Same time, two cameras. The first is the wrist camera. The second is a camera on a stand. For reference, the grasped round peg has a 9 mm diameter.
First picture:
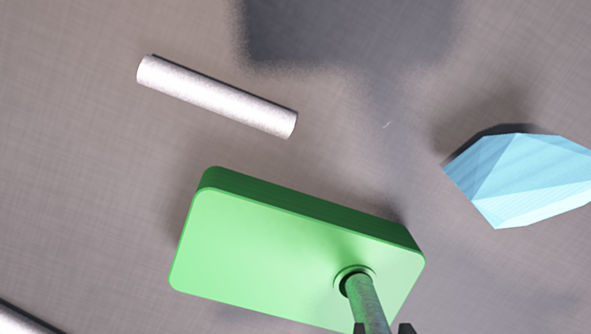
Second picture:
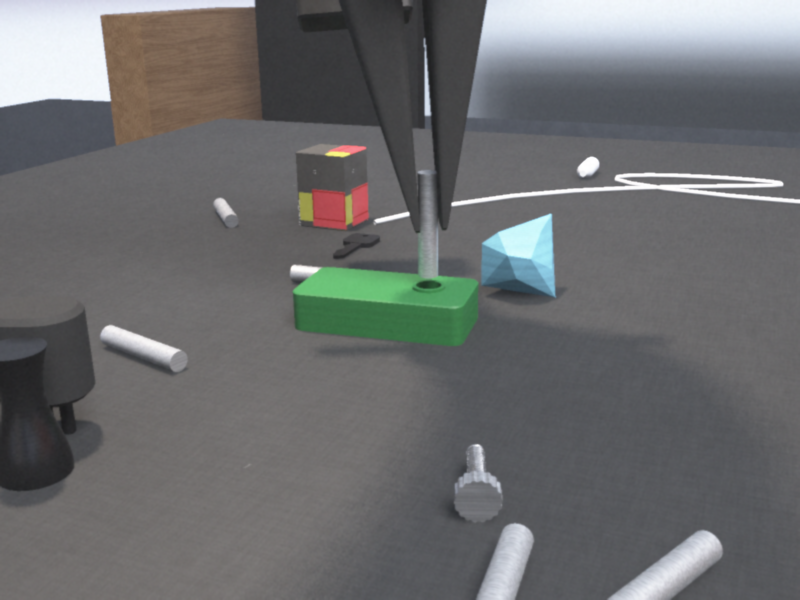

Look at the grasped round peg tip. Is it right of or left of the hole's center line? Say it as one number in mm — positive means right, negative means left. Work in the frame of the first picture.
1
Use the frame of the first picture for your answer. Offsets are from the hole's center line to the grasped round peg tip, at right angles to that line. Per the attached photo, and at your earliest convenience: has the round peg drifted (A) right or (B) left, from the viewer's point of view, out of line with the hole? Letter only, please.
A
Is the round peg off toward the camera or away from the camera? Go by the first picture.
toward the camera
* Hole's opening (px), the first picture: (355, 285)
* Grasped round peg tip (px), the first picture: (358, 285)
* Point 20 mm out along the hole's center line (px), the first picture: (369, 329)
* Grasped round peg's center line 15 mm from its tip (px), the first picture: (369, 318)
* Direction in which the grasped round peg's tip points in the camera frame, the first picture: [-0.06, -0.37, 0.93]
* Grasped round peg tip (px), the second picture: (428, 275)
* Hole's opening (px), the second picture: (428, 284)
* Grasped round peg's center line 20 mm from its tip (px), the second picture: (428, 233)
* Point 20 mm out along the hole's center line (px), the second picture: (428, 243)
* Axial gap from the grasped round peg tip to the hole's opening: 4 mm
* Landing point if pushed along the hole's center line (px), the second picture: (428, 282)
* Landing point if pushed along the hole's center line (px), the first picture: (356, 278)
